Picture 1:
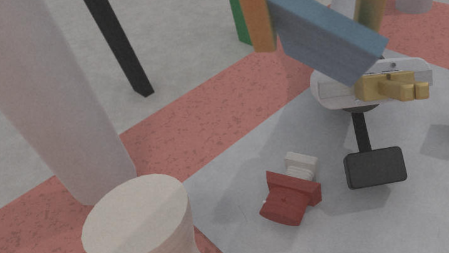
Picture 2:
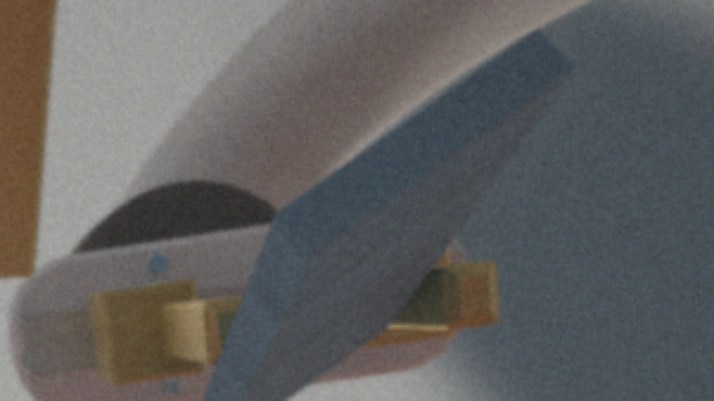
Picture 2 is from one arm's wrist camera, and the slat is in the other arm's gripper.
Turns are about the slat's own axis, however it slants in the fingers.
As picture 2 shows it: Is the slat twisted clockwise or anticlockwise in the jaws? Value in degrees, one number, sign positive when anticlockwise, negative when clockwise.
28

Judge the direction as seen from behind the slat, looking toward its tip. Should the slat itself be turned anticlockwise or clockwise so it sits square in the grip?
anticlockwise
